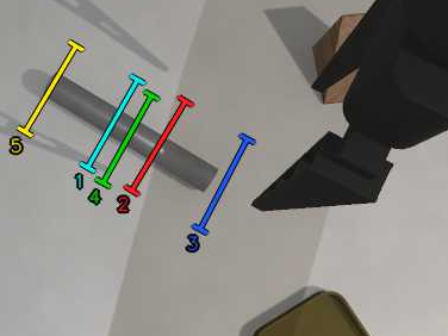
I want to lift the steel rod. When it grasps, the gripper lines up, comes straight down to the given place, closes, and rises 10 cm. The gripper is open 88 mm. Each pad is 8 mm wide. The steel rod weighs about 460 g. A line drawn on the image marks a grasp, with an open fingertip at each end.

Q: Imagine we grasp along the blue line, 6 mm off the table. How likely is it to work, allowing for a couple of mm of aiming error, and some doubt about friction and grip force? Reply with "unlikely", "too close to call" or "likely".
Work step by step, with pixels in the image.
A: Open fingertips: (200, 229) and (247, 139)
Way in: clear.
Between the pads: nothing. They close 7 mm to the side of it.
Answer: unlikely
